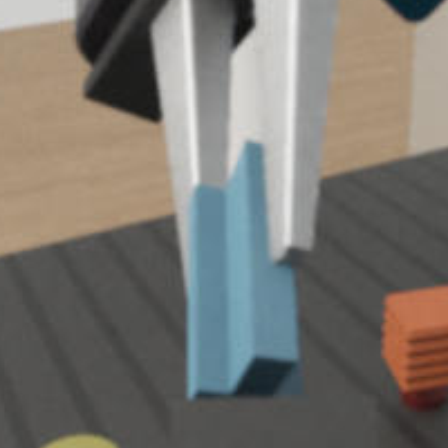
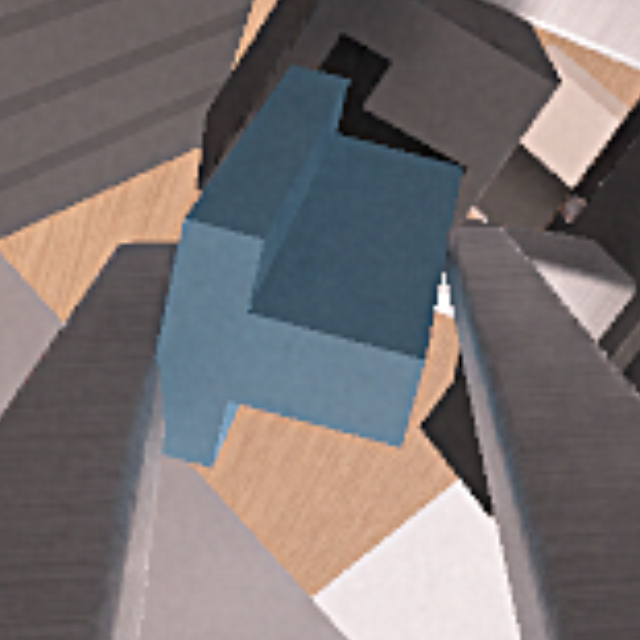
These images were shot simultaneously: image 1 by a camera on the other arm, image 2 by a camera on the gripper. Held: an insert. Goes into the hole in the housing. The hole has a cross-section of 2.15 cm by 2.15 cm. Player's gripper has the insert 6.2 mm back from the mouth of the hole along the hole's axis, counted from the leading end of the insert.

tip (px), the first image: (257,386)
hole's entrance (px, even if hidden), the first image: (262,417)
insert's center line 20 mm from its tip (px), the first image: (254,295)
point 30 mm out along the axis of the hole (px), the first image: (260,264)
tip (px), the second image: (363,176)
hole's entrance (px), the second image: (371,153)
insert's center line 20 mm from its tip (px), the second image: (337,241)
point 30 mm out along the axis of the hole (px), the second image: (389,273)
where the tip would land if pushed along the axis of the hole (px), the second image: (360,155)
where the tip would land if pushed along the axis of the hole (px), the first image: (258,418)

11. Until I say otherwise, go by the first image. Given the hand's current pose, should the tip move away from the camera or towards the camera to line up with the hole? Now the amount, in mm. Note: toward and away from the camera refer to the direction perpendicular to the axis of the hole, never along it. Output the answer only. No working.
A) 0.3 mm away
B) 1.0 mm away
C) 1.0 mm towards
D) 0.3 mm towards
C

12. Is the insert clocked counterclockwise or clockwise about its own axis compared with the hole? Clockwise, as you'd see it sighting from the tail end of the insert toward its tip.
counterclockwise

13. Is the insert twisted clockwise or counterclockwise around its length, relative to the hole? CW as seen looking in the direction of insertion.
counterclockwise

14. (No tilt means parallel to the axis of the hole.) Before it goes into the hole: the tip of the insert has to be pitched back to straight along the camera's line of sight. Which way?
Away from the lens

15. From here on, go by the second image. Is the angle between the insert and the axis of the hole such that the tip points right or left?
right
